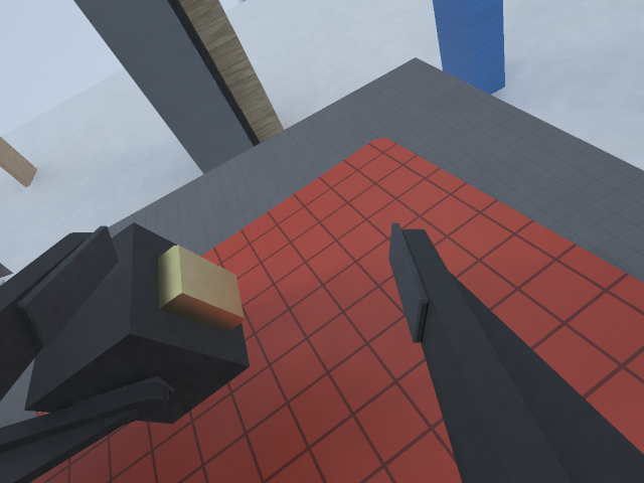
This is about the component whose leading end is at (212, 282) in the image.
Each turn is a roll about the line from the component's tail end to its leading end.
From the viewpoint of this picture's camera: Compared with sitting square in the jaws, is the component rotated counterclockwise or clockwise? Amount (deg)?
7 degrees counterclockwise
